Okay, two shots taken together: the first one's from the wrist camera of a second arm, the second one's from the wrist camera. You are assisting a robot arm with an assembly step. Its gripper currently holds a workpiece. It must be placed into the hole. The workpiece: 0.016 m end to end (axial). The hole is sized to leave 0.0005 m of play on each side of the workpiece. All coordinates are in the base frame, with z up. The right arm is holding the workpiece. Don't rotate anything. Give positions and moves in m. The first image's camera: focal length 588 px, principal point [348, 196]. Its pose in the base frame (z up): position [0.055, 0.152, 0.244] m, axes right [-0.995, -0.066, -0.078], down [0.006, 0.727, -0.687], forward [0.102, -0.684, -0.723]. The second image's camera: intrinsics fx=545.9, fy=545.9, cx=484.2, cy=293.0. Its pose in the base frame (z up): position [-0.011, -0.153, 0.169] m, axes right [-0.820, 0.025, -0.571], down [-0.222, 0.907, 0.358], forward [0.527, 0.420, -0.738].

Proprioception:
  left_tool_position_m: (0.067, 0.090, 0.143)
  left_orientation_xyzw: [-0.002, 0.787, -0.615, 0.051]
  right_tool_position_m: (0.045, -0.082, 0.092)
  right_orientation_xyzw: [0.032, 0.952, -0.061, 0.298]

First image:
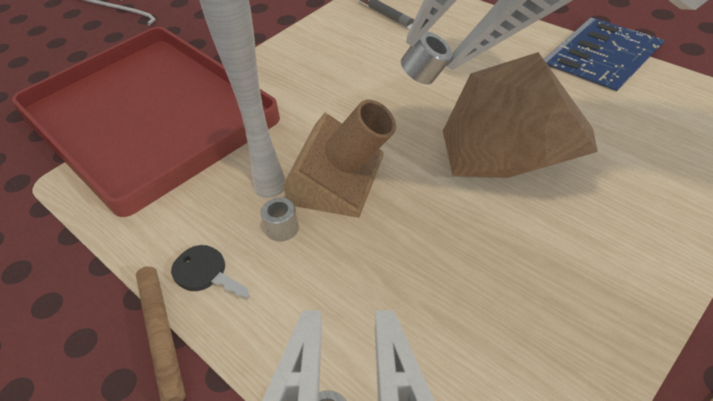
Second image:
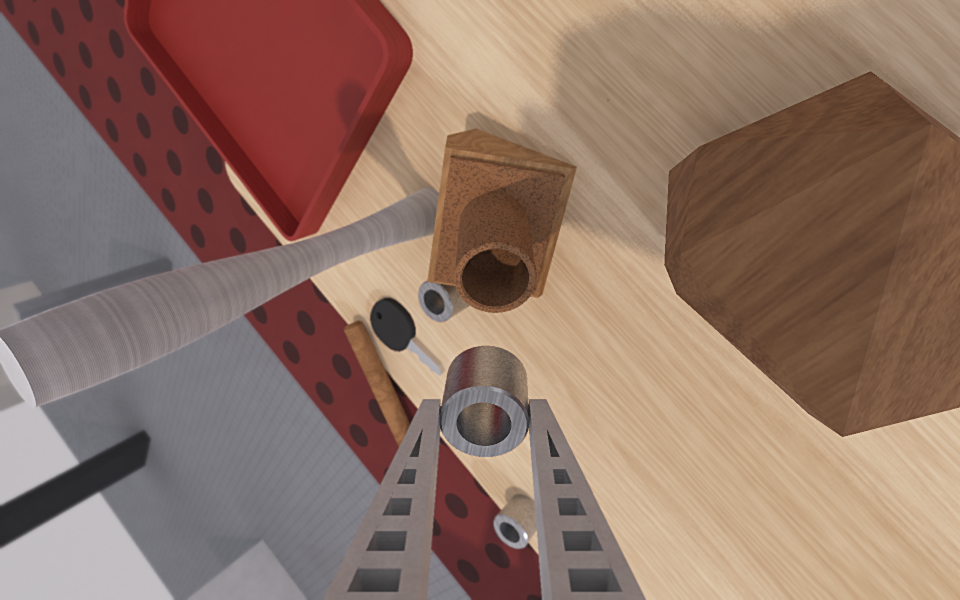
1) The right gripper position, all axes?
(0.045, -0.082, 0.092)
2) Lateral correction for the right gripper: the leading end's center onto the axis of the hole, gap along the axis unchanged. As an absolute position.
(0.043, -0.084, 0.091)
